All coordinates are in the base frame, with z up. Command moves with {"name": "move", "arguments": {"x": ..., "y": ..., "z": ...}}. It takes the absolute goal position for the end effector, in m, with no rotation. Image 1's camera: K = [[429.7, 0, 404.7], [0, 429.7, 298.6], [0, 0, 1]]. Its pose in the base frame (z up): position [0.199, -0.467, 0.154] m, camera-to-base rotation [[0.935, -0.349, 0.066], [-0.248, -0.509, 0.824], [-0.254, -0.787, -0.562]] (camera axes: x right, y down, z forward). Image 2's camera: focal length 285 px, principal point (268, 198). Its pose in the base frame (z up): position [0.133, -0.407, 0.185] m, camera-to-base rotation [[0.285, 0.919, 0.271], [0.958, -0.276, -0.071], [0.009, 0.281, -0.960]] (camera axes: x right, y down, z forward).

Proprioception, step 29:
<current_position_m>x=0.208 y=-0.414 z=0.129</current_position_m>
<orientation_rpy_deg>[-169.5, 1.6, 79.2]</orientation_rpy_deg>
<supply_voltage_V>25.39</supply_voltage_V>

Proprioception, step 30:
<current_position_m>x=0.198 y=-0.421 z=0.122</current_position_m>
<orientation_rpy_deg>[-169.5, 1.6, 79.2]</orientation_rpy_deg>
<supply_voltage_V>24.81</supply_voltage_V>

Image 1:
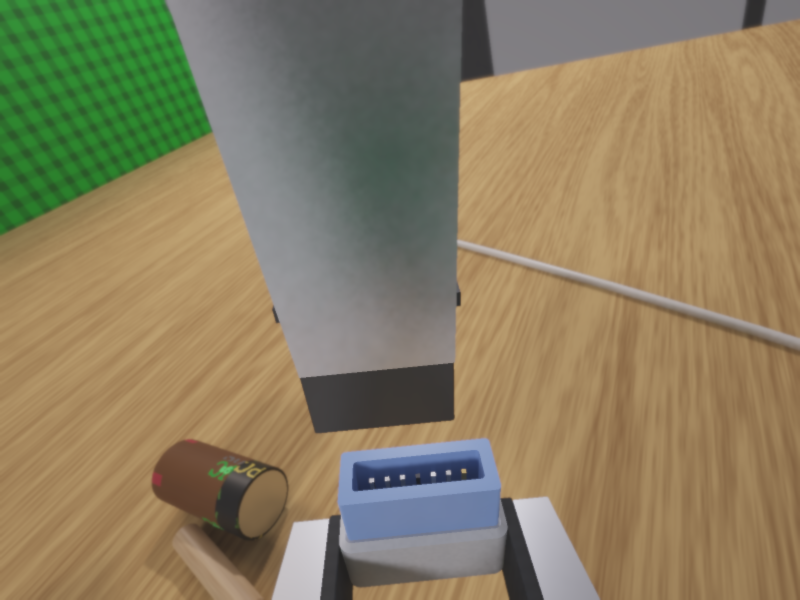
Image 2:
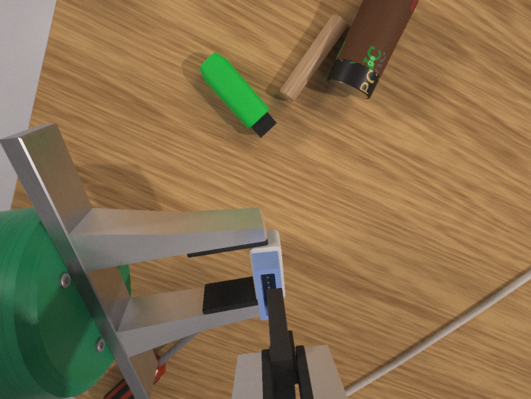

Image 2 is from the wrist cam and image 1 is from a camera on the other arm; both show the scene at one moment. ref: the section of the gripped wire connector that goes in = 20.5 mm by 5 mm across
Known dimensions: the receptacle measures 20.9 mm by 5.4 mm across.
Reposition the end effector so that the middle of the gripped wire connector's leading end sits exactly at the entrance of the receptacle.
{"name": "move", "arguments": {"x": 0.200, "y": -0.424, "z": 0.110}}

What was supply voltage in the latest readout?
24.81 V
